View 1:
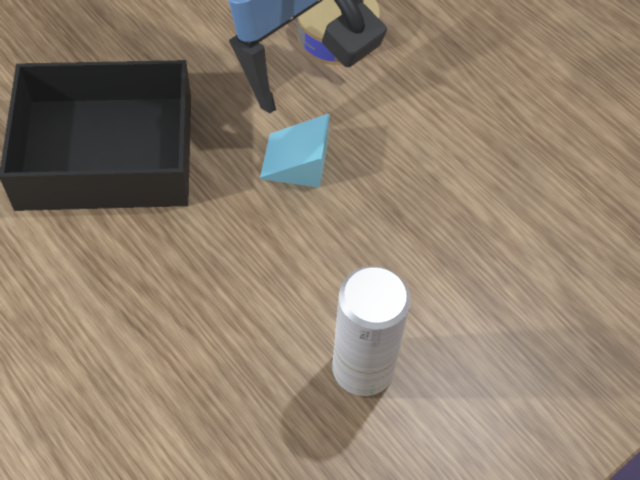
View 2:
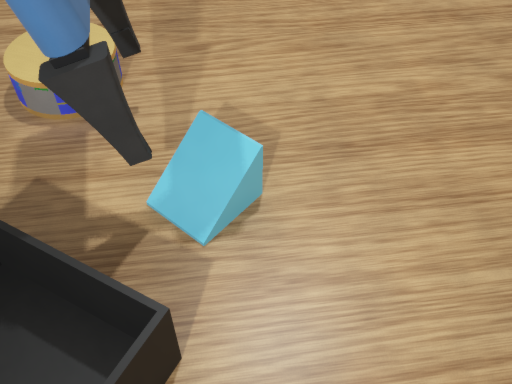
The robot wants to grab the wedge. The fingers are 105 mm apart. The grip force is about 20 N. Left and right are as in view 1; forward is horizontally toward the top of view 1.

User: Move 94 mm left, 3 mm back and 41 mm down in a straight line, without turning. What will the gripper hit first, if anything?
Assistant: The tray
